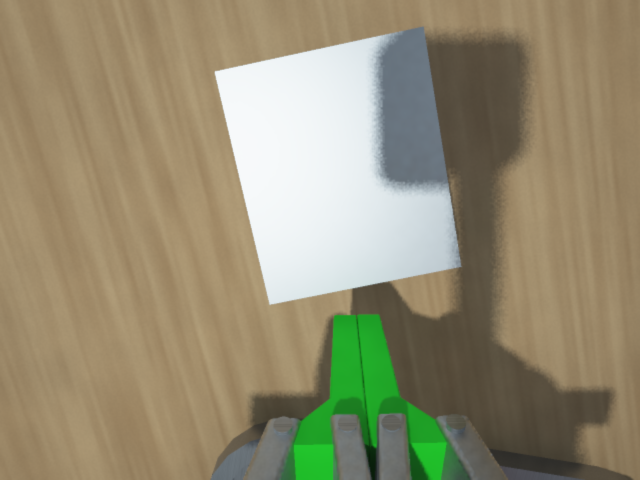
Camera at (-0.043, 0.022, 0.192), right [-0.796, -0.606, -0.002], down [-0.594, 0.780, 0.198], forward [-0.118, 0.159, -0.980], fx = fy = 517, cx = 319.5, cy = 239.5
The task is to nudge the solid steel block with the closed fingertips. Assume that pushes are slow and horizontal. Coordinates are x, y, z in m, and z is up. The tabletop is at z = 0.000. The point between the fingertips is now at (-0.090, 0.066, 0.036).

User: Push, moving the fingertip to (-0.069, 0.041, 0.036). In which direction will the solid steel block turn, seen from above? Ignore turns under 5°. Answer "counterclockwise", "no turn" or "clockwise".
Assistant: no turn

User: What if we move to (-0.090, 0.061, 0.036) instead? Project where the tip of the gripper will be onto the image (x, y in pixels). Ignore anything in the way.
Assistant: (365, 328)

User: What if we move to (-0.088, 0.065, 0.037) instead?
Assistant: (354, 332)
